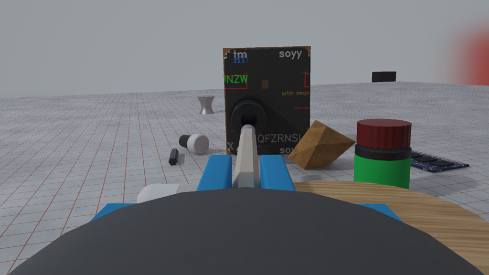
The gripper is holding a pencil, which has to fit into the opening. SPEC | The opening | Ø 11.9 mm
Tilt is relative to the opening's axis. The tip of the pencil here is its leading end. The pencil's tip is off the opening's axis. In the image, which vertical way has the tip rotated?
Down
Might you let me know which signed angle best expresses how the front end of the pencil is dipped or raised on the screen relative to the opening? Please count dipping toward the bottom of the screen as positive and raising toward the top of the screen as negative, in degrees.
+2°
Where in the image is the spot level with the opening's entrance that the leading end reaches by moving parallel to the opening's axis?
(247, 122)
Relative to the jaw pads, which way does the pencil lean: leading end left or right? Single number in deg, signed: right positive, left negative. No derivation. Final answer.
1
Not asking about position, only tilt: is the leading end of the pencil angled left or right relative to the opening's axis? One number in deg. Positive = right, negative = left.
1
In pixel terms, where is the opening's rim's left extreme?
(240, 120)
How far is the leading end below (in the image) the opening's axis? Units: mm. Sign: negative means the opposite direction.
1
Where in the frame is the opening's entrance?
(248, 120)
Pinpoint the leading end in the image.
(248, 131)
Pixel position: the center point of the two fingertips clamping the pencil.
(246, 190)
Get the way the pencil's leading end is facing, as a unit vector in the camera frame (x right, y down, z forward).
[0.01, -0.17, 0.99]
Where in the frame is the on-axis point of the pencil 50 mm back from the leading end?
(247, 146)
